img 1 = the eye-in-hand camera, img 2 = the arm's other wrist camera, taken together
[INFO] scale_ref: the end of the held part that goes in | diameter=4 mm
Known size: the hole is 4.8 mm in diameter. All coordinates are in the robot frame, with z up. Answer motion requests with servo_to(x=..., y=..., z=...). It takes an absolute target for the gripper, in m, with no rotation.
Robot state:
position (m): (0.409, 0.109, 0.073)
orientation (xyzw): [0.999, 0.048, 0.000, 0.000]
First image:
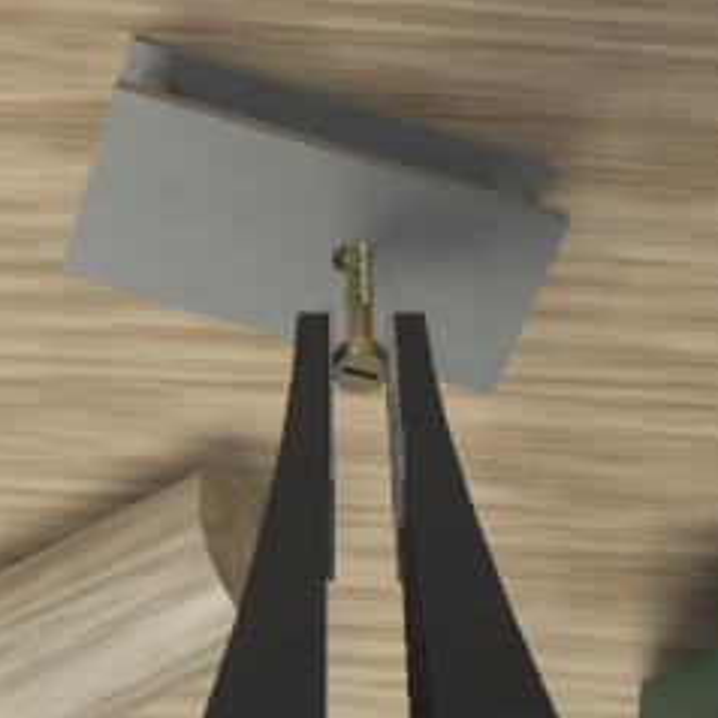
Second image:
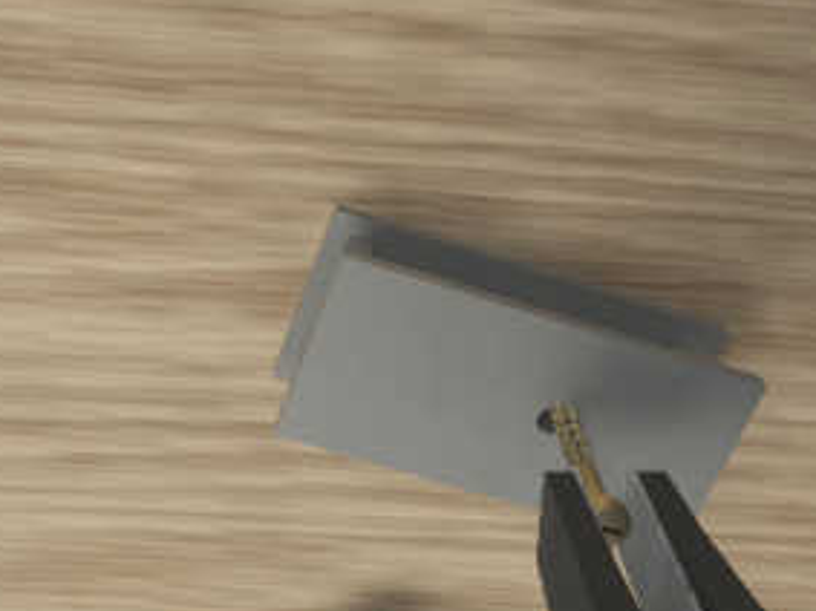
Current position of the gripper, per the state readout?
(0.409, 0.109, 0.073)

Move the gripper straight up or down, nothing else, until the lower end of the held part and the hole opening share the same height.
servo_to(x=0.409, y=0.109, z=0.073)

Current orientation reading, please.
[0.999, 0.048, 0.000, 0.000]

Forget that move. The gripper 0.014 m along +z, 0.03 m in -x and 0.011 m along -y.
servo_to(x=0.379, y=0.098, z=0.087)
